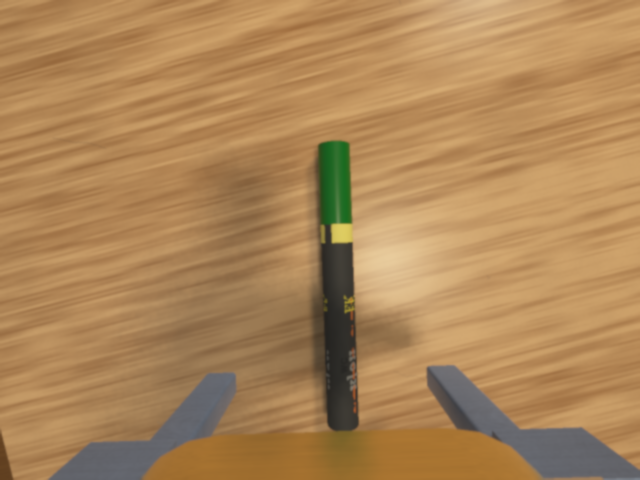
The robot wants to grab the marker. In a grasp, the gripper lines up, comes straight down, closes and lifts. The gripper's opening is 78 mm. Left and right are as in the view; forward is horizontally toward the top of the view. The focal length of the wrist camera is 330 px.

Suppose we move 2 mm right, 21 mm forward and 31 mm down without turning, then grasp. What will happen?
It's held firmly, and lifts cleanly.

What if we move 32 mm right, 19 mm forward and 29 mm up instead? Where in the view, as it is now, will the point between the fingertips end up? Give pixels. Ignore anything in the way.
[433, 361]
